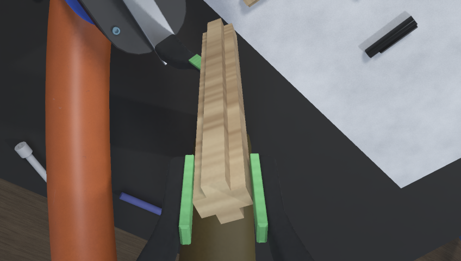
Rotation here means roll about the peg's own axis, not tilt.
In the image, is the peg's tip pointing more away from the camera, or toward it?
away
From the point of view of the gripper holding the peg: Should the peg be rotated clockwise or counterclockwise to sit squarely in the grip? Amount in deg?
clockwise, 20°
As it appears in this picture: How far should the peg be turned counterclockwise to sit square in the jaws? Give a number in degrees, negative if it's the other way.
-20
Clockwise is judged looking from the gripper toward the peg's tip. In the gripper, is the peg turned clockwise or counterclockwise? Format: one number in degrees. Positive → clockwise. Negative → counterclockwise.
-20
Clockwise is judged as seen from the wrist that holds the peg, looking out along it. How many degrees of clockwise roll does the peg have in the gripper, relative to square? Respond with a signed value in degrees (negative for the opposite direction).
-20
